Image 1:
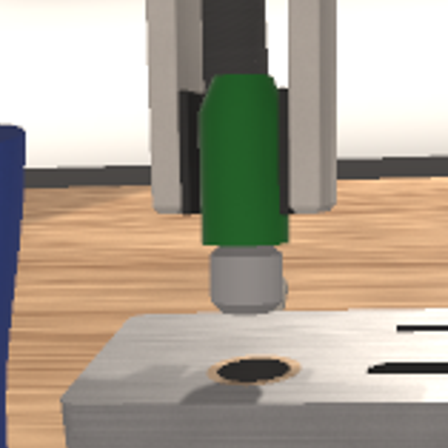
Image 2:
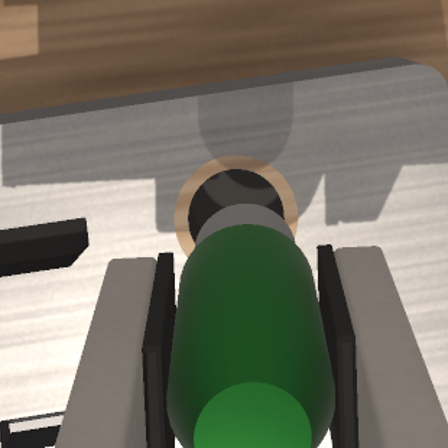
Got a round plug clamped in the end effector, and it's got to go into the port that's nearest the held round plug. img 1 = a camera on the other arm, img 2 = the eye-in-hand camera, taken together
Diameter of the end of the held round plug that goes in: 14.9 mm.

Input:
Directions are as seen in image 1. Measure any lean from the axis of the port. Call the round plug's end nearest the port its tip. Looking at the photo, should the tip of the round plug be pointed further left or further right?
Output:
It should be pointed further right.

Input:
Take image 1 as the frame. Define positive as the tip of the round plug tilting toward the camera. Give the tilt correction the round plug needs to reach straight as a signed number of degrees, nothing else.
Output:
-9

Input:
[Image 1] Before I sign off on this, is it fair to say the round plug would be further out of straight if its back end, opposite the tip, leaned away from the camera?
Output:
Yes

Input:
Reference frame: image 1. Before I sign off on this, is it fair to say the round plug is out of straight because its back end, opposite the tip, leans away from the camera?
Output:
Yes

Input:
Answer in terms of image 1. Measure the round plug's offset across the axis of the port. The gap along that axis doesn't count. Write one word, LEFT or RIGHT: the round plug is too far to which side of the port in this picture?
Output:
LEFT

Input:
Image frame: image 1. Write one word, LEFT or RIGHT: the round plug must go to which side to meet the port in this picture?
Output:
RIGHT

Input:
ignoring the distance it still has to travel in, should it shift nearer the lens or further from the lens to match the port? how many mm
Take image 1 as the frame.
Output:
nearer the lens, 2 mm
